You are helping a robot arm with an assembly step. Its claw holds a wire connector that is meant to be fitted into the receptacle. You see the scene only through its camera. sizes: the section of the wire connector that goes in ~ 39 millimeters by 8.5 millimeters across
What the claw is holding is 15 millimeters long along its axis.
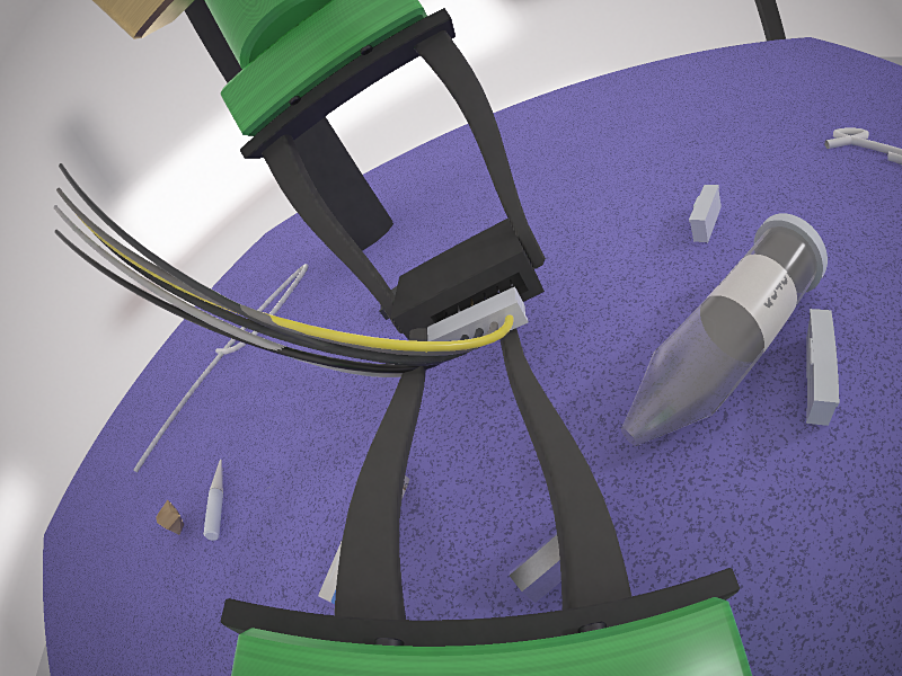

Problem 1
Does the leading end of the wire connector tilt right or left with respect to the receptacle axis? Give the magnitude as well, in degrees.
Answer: Right, 7°
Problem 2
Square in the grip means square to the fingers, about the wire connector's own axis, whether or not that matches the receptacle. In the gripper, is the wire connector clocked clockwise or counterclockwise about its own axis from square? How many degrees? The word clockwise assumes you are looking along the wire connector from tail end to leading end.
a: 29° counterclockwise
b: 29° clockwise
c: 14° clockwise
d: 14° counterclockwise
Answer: a
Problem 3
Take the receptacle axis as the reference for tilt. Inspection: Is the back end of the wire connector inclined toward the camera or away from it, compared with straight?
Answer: The back end is inclined 4° toward the camera.
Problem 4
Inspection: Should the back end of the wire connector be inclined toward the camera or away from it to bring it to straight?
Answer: The back end should be inclined 4° away from the camera.
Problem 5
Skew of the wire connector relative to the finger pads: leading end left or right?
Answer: Right
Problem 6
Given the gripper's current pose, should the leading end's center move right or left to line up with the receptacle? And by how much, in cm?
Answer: Right, 0.2 cm
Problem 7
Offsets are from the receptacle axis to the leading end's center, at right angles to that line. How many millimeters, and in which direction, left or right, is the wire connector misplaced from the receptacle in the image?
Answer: 2 mm, left
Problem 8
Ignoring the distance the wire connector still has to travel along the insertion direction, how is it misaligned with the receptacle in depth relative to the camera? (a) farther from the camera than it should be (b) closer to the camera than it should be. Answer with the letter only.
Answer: a
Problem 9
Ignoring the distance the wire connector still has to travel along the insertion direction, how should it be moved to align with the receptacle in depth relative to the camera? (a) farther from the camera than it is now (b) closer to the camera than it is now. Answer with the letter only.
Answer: b
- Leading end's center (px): x=475, y=315
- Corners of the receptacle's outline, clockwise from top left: x=430, y=316, x=518, y=272, x=528, y=290, x=441, y=333
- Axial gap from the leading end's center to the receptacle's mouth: 0.4 cm
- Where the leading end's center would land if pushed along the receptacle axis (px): x=474, y=310
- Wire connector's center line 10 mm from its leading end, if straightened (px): x=476, y=329
